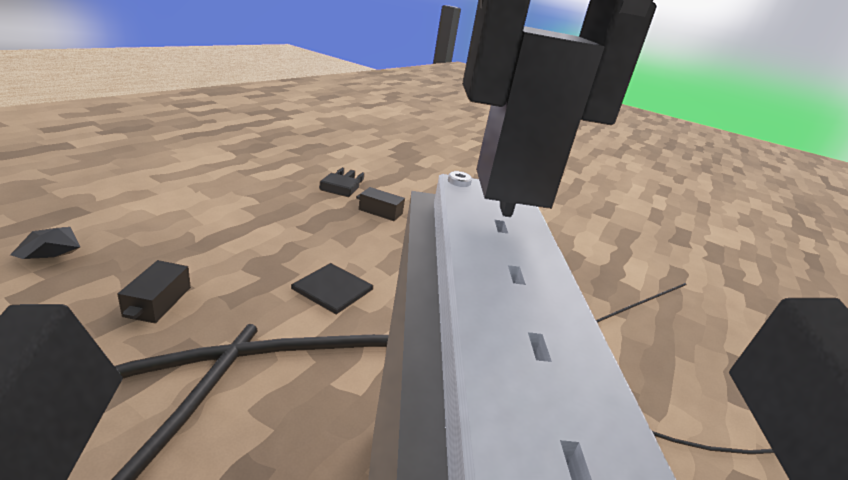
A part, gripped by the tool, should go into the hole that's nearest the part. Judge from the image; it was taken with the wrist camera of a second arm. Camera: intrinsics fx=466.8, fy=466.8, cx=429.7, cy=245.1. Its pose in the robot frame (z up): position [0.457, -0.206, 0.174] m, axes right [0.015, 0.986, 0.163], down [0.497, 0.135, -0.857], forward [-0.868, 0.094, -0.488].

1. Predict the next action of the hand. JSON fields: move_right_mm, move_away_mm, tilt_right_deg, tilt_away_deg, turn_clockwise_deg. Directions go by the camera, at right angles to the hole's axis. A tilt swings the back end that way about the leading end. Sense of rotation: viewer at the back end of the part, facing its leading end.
{"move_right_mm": 0.0, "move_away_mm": 0.0, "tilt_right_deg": 0, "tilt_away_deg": 0, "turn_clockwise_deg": 0}
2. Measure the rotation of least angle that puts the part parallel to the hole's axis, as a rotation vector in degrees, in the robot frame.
[0, 0, 0]
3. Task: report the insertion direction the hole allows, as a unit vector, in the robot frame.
[0.00, 0.00, -1.00]
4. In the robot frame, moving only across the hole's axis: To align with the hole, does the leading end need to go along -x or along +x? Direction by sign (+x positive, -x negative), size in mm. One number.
0.0
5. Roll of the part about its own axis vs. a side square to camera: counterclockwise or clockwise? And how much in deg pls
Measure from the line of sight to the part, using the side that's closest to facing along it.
Counterclockwise, 15°
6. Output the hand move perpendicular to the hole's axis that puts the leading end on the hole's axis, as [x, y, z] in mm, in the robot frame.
[0.0, 0.0, 0.0]
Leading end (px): [505, 212]
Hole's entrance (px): [501, 226]
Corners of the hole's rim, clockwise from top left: [494, 219], [504, 220], [508, 233], [497, 232]
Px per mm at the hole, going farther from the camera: 1.8
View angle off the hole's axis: 65°
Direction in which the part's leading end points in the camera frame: [-0.16, 0.86, 0.49]
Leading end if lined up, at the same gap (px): [505, 212]
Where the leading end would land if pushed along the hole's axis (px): [501, 226]
